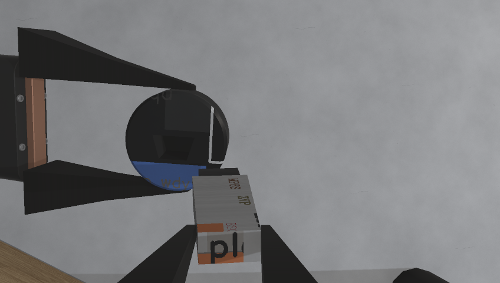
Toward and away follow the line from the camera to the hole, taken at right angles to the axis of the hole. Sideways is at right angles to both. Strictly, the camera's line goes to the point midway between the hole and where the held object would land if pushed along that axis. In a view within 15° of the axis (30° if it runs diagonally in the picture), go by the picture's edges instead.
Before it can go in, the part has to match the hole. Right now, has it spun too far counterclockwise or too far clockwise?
counterclockwise
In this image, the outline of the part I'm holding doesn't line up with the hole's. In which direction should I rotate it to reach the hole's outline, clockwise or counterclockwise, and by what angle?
Clockwise, 4°.
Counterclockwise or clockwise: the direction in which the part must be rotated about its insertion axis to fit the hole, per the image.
clockwise
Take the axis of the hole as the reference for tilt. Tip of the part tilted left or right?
Left
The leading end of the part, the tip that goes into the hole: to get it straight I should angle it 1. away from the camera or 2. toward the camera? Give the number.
2
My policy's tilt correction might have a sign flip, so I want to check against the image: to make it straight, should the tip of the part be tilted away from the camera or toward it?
The tip should be tilted toward the camera.
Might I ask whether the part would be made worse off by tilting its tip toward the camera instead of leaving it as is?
No
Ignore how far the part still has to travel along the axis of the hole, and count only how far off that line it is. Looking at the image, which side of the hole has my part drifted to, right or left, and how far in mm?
Right, 32 mm
